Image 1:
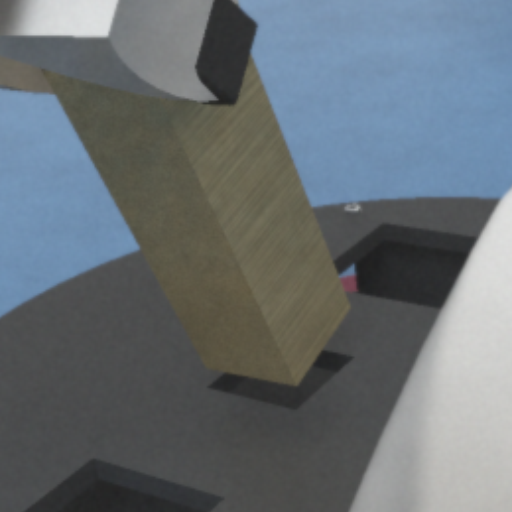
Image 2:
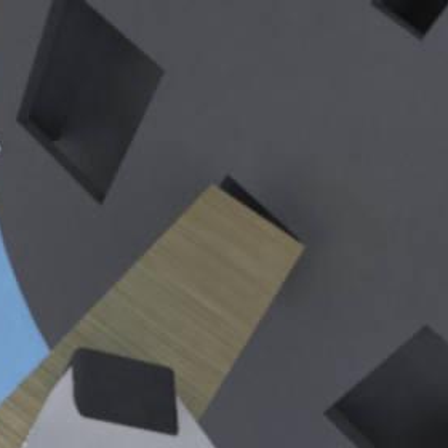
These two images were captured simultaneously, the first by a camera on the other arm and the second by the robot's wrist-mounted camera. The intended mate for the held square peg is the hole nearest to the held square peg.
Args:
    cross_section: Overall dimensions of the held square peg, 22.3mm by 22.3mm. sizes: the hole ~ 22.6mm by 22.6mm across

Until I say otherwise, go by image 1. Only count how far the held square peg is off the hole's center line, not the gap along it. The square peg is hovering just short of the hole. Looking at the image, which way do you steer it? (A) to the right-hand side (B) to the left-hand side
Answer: B

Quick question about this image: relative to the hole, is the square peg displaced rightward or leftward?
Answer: It's displaced rightward.

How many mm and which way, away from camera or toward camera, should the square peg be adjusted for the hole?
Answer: 5.1 mm away from the camera.

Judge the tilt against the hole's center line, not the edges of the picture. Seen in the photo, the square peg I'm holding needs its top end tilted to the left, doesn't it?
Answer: No

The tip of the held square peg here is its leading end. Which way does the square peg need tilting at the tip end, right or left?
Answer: Left

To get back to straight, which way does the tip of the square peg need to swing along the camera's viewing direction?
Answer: Toward the camera

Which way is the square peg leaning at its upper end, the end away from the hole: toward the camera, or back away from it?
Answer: Toward the camera

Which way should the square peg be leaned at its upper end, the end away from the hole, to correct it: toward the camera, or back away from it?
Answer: Back away from it
